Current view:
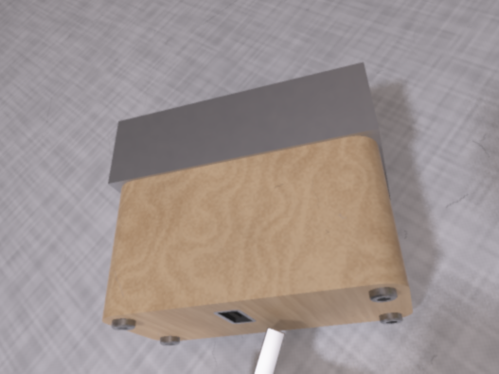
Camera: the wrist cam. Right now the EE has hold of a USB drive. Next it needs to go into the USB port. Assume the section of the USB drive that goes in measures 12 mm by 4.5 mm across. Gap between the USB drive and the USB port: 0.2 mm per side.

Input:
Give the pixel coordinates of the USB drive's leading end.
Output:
(275, 331)
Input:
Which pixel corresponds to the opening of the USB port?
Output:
(235, 317)
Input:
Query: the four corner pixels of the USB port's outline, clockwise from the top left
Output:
(216, 312), (236, 310), (253, 321), (235, 323)
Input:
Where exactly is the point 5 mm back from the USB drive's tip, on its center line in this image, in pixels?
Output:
(269, 352)
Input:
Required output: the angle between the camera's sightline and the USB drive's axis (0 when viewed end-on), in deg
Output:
86.7 degrees
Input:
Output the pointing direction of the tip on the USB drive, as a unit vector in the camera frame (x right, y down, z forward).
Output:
[0.32, -0.86, 0.40]
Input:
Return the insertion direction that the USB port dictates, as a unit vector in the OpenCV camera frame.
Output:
[-0.03, -0.84, 0.55]
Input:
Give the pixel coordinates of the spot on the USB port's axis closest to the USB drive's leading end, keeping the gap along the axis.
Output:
(235, 328)
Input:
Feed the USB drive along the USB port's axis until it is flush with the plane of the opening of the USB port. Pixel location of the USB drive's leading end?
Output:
(275, 320)
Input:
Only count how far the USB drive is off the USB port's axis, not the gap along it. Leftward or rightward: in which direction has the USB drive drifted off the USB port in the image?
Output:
Rightward
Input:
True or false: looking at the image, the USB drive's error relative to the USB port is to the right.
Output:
True
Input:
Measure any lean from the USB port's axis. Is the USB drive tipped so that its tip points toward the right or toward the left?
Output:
Its tip points toward the right.
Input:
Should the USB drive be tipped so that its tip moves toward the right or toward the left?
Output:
Its tip should move toward the left.
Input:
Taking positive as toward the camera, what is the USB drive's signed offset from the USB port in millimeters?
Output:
-4.9 mm
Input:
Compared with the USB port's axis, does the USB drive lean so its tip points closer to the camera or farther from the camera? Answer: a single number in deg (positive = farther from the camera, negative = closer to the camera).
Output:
-8.0
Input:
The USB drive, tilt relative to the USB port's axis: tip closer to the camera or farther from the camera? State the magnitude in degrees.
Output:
closer, 8.0 degrees
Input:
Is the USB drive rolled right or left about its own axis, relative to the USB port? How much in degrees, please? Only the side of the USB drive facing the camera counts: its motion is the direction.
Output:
right, 18.6 degrees
